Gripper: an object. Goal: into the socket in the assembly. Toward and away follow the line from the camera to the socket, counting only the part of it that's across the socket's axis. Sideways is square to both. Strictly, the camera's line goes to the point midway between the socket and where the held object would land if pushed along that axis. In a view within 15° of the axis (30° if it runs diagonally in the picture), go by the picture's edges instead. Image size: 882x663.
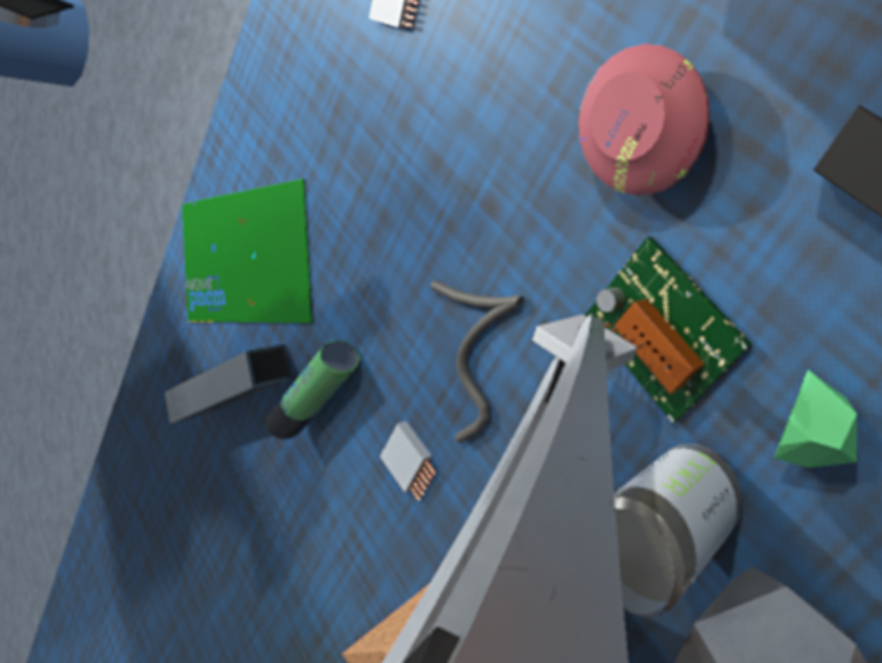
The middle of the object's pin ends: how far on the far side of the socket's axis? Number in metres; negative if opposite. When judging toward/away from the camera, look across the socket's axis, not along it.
0.0040
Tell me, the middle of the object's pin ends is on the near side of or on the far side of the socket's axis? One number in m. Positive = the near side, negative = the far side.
-0.0040
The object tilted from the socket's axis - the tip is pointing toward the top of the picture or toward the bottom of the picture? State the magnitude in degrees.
0.0°
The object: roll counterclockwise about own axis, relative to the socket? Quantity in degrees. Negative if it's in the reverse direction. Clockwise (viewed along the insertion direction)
20.1
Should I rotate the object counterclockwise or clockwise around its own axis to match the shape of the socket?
Clockwise
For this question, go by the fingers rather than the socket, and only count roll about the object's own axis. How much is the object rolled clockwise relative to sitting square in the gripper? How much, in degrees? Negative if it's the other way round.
-20.1
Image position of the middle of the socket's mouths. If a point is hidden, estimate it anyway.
(651, 347)
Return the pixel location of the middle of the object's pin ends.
(620, 332)
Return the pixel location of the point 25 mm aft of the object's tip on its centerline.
(573, 348)
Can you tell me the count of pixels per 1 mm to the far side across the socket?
2.6
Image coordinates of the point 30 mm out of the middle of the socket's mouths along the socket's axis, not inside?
(599, 369)
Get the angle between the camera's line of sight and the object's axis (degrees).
34.9°
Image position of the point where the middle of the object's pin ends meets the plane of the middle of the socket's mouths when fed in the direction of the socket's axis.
(634, 327)
